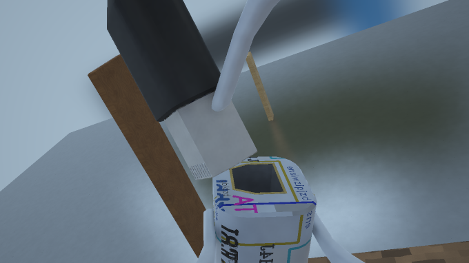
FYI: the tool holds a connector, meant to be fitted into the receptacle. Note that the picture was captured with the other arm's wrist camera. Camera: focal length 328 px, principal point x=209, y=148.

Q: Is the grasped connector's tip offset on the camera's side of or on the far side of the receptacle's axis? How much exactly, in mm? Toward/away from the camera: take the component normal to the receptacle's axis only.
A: 11.3 mm to the camera's side
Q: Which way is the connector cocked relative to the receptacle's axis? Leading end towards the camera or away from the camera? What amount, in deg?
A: 19° towards
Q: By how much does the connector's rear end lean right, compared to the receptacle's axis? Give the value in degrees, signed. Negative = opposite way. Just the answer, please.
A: -29
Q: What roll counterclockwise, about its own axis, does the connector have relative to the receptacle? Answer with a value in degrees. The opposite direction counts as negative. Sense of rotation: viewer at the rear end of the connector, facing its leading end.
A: 32
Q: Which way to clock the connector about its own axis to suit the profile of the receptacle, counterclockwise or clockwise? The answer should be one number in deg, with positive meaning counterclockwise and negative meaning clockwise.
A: -32
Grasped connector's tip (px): x=223, y=167
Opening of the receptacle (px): x=255, y=177
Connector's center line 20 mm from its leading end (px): x=186, y=97
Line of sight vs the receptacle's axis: 59°
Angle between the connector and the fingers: 54°
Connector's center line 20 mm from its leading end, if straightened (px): x=223, y=90
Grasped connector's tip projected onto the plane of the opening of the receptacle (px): x=223, y=198
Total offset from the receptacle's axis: 14.3 mm
